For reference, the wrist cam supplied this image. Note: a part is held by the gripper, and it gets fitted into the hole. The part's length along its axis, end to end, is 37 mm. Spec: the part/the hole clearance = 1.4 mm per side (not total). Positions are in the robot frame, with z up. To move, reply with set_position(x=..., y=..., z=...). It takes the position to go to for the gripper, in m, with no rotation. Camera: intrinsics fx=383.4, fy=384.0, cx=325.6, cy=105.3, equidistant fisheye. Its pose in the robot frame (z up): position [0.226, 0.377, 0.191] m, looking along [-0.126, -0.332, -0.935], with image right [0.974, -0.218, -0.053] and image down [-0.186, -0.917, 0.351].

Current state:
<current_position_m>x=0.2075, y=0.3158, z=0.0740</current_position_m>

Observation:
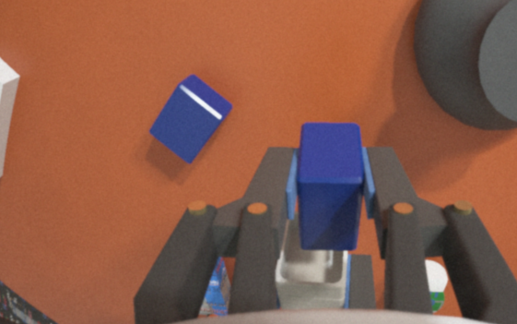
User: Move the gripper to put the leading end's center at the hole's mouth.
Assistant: set_position(x=0.1999, y=0.3066, z=0.0770)

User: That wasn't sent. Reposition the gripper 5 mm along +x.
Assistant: set_position(x=0.2125, y=0.3158, z=0.0740)
